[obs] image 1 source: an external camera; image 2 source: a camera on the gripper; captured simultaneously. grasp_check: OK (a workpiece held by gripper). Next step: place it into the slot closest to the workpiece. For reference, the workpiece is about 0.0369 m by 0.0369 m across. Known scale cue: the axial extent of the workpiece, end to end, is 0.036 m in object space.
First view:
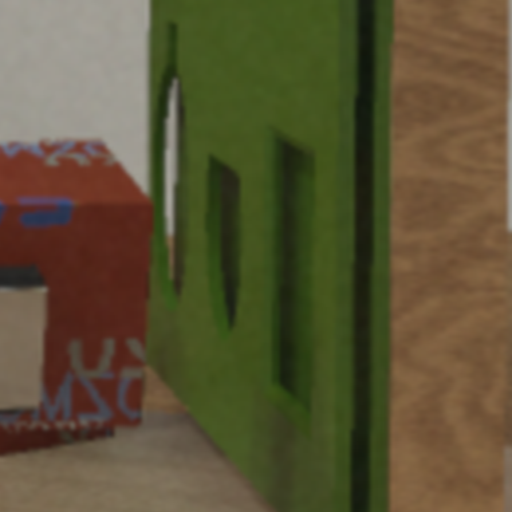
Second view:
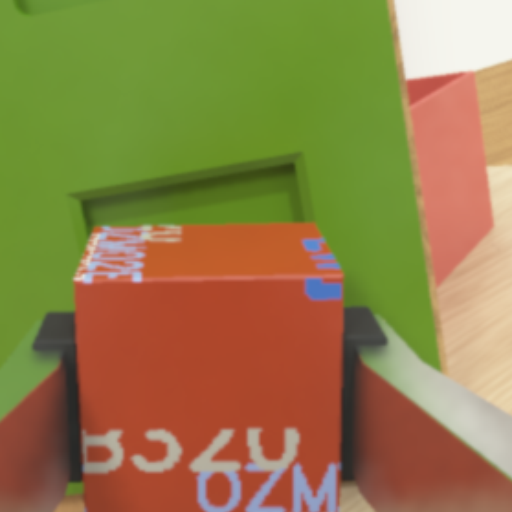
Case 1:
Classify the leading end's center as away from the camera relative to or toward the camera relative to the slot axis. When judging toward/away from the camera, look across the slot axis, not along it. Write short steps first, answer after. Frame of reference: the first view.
The first view: leading end at (122, 279), slot at (287, 276)
The second view: leading end at (205, 328), slot at (204, 287)
Let g be the gap along the axis, d the offset away from the first view's camera, and s the offset downward in the first view
s ≈ 0.1 mm
In the first view it looks 26.9 mm out along the axis: 0.98 g + 0.17 d = 26.9
In the second view it looks 2.1 mm across the axis (right is positive): -0.83 d + 0.56 s = 2.1
Solving: g = 27.9 mm, d = -2.5 mm
Answer: toward

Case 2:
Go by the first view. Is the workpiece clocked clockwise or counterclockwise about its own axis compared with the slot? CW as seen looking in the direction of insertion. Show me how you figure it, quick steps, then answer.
Across its leading end, its midline runs from (115, 387) to (128, 170)
Matched to the slot, that would run from (120, 392) to (124, 166)
So it's rolled about 10° clockwise
Answer: clockwise

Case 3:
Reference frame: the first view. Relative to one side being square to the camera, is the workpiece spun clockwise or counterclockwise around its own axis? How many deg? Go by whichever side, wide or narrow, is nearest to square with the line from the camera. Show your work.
Across its leading end, its midline runs from (115, 387) to (128, 170)
Square to the camera, that would run from (123, 394) to (120, 166)
So it's rolled about 18° clockwise
Answer: clockwise, 18°

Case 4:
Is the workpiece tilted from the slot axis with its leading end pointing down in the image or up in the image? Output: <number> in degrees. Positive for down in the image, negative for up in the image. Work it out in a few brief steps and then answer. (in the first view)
Leading end at (122, 279)
10 mm back along its center line: (61, 281)
If it were straight, that would be at (60, 280)
The difference has a component of 0.5 px down in the image
At about 6.2 px/mm, that's 0.5 / 6.2 = 0.1 mm
Its tail end leans asin(0.1 / 10) = 1° that way, so its leading end points up in the image
Answer: -1

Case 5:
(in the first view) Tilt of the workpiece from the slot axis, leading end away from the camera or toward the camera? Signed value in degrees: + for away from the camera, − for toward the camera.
+6

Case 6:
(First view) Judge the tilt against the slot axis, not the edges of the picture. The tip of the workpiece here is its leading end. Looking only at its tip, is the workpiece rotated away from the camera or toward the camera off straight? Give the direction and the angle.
Away from the camera, 6°

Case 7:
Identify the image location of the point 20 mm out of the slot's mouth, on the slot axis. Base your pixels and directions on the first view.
(167, 278)

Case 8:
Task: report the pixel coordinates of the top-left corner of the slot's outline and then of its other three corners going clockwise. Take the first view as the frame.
(266, 135), (312, 160), (309, 428), (264, 384)

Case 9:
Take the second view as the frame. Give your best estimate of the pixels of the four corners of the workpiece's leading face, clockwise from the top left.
(94, 226), (314, 222), (312, 427), (103, 429)

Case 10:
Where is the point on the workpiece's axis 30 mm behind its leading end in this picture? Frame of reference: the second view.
(208, 388)

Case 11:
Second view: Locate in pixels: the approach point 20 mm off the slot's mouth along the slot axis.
(195, 318)

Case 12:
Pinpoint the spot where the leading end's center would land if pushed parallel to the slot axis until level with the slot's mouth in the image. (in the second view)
(217, 284)

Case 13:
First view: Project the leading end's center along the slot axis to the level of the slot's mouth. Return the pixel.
(290, 277)

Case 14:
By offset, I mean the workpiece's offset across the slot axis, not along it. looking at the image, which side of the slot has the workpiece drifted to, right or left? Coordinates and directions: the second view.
right

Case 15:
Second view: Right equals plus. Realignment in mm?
-2.1 mm
